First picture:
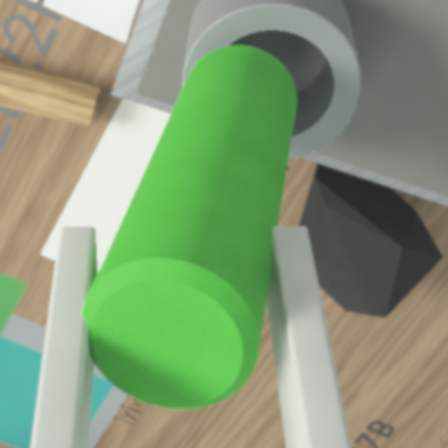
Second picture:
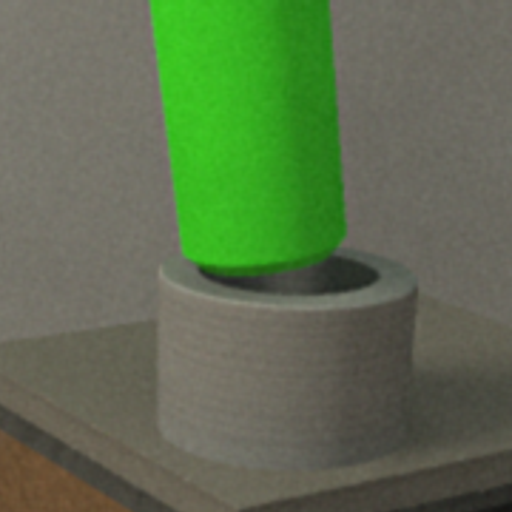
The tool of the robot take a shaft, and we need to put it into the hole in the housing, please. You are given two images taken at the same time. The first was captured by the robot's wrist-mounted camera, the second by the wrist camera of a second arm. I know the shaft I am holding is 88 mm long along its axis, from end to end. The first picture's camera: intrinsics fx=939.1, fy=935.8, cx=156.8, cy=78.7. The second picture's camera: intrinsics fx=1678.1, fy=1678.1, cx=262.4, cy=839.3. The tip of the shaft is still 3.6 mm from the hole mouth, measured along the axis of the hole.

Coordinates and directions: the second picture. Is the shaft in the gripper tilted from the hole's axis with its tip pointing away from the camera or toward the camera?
Away
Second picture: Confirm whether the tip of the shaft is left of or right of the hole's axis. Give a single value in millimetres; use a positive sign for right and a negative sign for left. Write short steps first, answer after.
Tip at (265, 255), hole at (288, 271)
Gap along the axis ≈ 3.6 mm
Pushed straight in, it lands at (264, 280)
Its miss has a component of 23.5 px left
Scale that way ≈ 6.66 px/mm
Offset = 23.5 / 6.66 = 3.5 mm
=> -3.5
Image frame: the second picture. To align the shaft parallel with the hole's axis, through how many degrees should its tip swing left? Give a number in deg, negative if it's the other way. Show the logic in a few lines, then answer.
Tip at (265, 255)
30 mm back along its center line: (243, 33)
If it were straight, that would be at (274, 31)
The difference has a component of 31.0 px left
At about 7.26 px/mm, that's 31.0 / 7.26 = 4.3 mm
Its back end leans asin(4.3 / 30) = 8° that way, so its tip points right
=> +8
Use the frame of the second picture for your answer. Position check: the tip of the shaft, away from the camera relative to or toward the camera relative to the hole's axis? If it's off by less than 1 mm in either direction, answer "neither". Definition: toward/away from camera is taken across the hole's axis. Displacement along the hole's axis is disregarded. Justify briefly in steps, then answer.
The second picture: tip at (265, 255), hole at (288, 271)
The first picture: tip at (241, 94), hole at (271, 86)
Let g be the gap along the axis, d the offset away from the second picture's camera, and s the offset to the right in the second picture
s ≈ -3.5 mm
In the second picture it looks 2.2 mm out along the axis: 0.97 g + 0.24 d = 2.2
In the first picture it looks -6.6 mm across the axis (right is positive): 0.86 d + 0.51 s = -6.6
Solving: g = 3.7 mm, d = -5.6 mm
=> Toward
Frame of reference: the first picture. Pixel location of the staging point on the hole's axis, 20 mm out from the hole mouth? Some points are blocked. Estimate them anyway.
(273, 132)
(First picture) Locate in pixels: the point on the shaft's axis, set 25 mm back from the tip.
(226, 143)
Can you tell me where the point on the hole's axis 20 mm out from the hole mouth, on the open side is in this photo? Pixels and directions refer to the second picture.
(295, 130)
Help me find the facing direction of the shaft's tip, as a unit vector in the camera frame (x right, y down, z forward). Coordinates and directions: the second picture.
[0.10, 0.82, 0.56]
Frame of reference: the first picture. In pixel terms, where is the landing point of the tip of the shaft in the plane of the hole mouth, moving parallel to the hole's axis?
(241, 87)
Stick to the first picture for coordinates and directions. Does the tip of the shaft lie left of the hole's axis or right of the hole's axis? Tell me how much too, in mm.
6.6 mm left
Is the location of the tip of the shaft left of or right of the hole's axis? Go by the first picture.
Left
